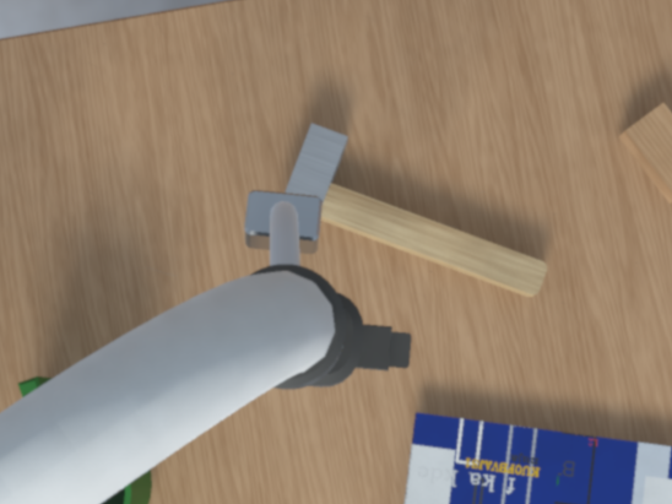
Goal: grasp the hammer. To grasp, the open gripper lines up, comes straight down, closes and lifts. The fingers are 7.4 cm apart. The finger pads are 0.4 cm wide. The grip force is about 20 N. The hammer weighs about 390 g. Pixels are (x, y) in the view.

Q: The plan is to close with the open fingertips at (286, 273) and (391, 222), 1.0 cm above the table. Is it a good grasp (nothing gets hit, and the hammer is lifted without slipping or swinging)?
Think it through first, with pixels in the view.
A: Way in: a finger hits the hammer at (391, 218).
Answer: No.
